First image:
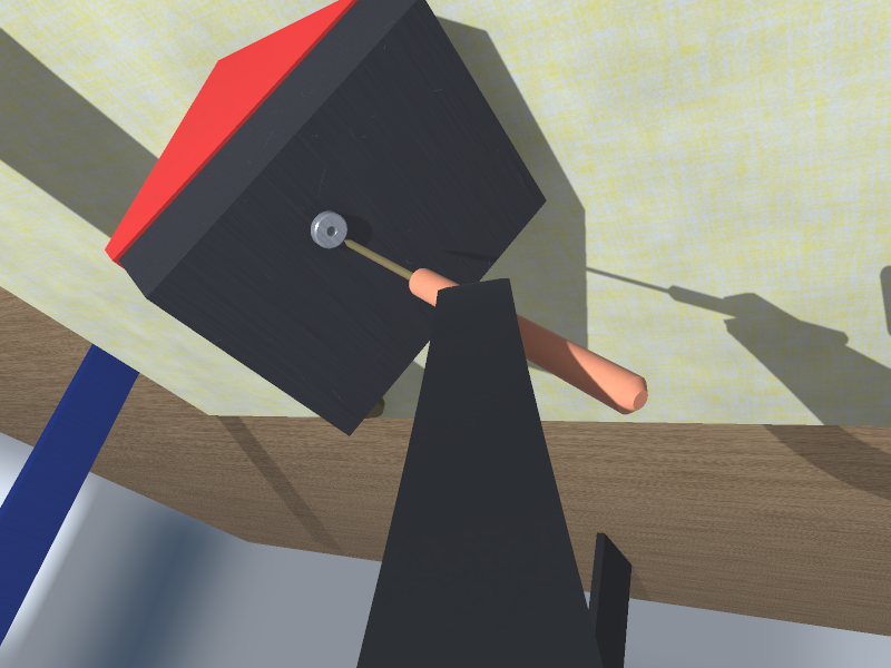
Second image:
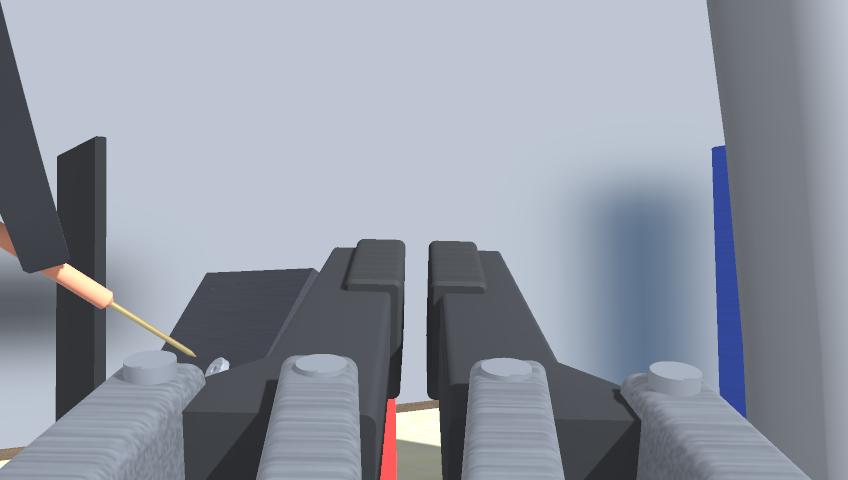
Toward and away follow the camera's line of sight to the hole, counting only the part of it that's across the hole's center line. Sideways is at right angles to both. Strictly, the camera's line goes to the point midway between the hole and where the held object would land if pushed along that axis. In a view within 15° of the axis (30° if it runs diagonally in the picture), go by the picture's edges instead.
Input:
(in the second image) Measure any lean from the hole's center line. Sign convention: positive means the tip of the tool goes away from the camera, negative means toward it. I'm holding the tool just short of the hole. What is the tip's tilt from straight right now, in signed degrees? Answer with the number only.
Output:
3
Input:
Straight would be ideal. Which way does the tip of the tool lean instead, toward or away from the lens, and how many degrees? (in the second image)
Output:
Away from the lens, 3°
